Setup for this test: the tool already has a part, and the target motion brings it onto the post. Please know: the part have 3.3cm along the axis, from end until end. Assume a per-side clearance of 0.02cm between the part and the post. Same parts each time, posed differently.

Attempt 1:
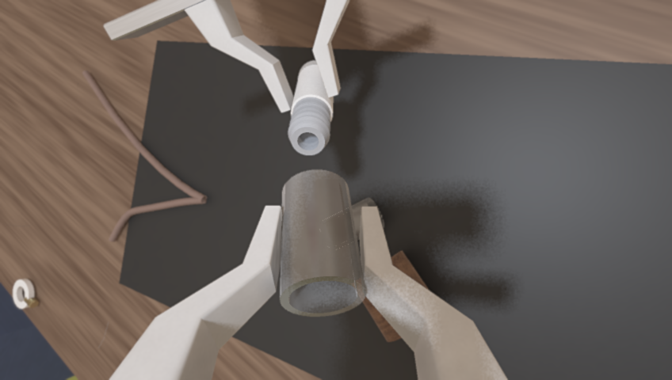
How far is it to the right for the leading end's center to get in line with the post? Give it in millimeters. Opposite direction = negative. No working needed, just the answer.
-4
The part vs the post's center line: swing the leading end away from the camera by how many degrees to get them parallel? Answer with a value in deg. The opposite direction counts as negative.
4
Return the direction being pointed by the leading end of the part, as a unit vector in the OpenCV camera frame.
[-0.10, -0.72, 0.69]

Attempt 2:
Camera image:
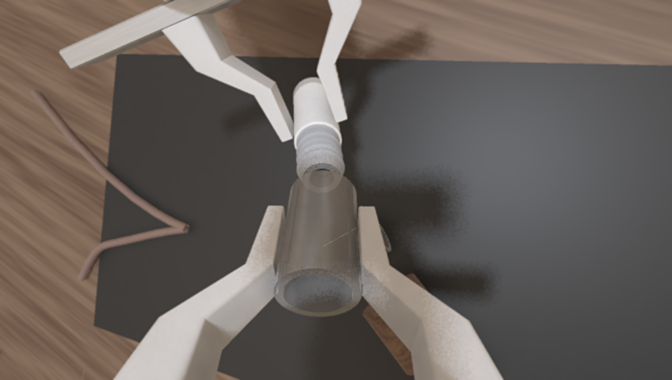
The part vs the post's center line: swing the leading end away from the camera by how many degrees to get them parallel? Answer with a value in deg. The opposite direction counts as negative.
-1
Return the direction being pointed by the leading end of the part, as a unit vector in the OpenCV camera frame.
[0.01, -0.66, 0.75]

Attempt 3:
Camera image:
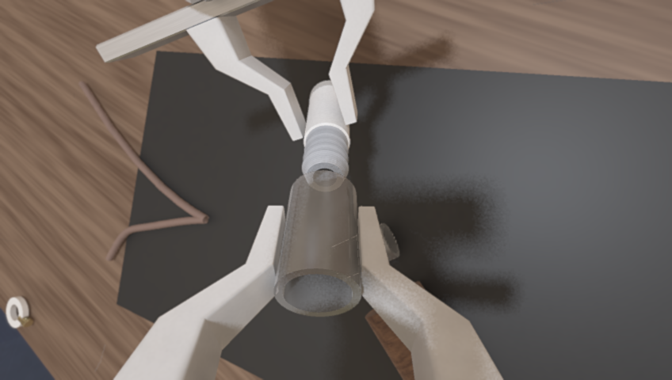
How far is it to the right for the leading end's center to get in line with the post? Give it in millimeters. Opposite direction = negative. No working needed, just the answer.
0
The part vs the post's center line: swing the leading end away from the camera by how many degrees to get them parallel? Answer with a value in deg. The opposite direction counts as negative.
0
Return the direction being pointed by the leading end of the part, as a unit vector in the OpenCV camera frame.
[0.01, -0.66, 0.75]

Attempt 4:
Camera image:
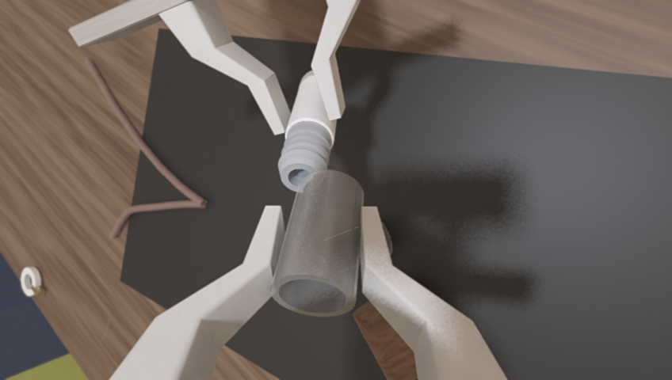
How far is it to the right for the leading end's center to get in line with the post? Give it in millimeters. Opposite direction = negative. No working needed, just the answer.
-10
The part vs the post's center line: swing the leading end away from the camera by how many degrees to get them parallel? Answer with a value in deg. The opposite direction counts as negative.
1
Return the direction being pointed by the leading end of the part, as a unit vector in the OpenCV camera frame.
[0.11, -0.71, 0.70]

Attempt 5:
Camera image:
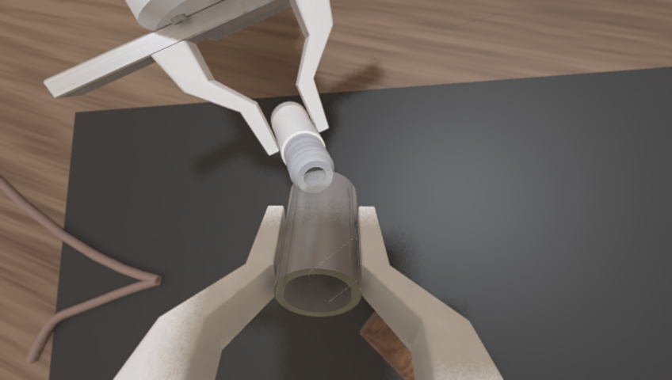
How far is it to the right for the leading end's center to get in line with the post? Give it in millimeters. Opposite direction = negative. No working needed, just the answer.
0
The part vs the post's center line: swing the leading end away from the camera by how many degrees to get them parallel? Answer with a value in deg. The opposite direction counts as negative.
4
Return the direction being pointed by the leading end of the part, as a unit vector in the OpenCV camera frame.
[0.01, -0.66, 0.75]

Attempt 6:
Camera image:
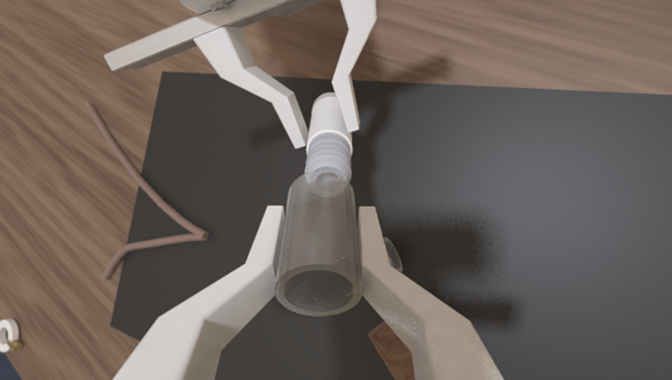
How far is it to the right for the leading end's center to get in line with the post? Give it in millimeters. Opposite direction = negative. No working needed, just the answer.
2
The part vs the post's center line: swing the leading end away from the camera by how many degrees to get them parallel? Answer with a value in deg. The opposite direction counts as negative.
2
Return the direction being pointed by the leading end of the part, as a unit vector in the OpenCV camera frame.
[-0.02, -0.63, 0.78]

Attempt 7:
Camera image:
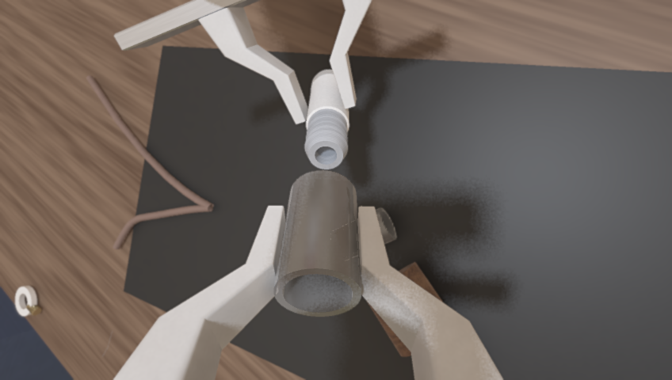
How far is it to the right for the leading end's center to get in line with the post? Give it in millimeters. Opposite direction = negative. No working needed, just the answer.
0
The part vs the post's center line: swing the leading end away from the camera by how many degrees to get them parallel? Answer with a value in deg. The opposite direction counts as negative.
0
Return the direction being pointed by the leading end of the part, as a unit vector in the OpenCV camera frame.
[0.01, -0.66, 0.75]

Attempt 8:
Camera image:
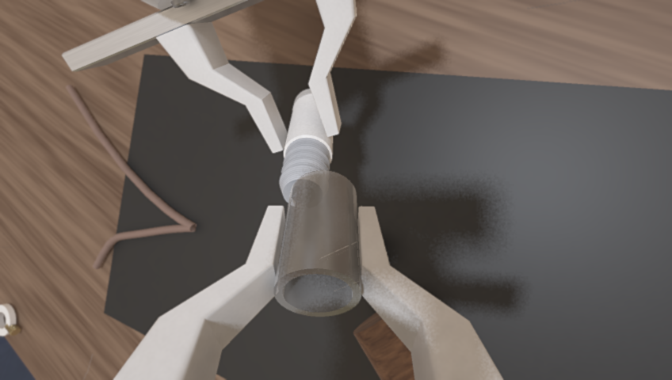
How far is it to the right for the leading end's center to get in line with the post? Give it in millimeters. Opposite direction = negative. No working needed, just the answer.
-6
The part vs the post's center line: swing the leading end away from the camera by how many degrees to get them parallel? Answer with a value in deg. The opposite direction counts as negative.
0
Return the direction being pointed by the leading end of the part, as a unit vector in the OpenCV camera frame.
[0.01, -0.66, 0.75]
